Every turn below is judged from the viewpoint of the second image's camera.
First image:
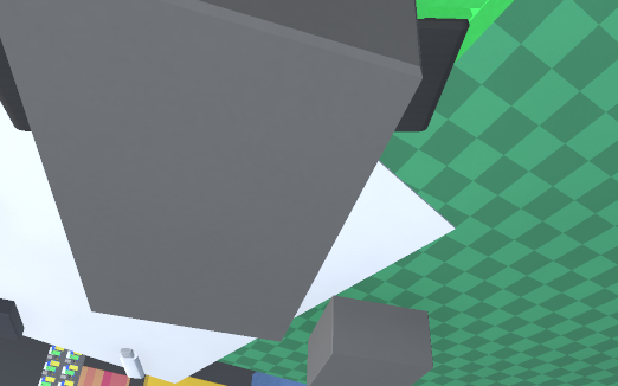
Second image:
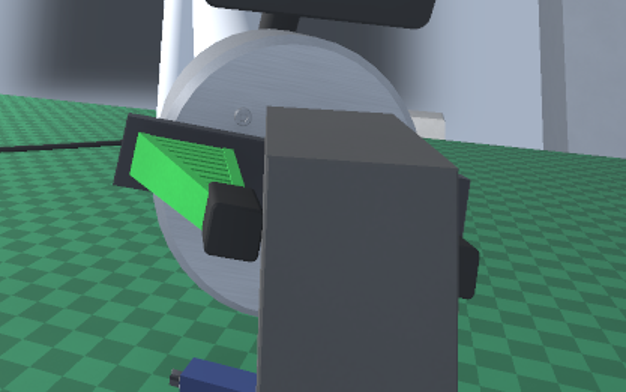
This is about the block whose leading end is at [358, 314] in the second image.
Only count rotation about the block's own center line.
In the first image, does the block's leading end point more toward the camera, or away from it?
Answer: away
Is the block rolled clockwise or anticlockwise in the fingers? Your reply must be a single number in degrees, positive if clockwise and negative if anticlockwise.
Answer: -9
